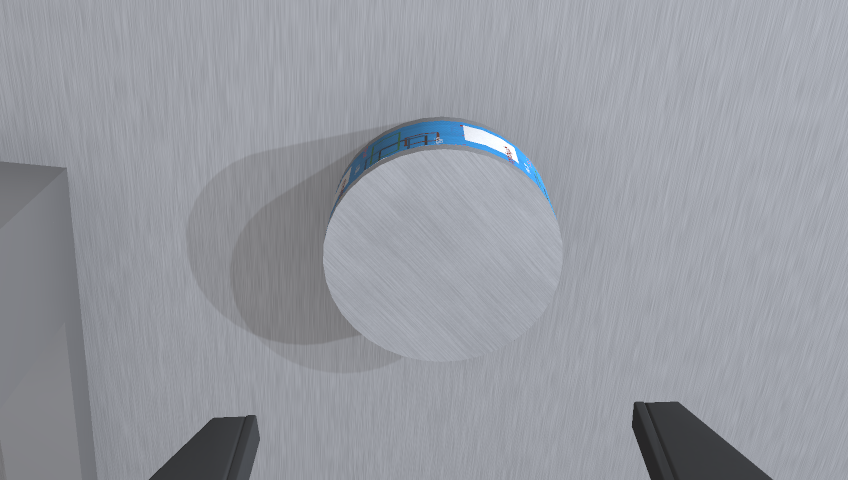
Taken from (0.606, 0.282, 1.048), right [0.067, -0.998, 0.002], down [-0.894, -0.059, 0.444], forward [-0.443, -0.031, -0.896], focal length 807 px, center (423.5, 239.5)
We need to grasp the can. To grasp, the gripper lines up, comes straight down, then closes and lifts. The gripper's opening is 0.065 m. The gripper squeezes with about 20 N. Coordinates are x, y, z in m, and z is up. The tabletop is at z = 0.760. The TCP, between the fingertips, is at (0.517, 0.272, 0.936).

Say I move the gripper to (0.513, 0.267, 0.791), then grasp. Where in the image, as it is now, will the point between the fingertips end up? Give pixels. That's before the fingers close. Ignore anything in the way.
(447, 153)

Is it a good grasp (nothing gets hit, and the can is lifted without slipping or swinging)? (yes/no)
no

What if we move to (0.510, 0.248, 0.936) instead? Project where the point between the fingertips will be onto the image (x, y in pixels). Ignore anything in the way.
(578, 455)

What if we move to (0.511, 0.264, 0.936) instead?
(491, 445)

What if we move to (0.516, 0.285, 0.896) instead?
(382, 303)

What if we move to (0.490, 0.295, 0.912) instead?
(328, 438)

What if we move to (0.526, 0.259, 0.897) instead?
(506, 269)
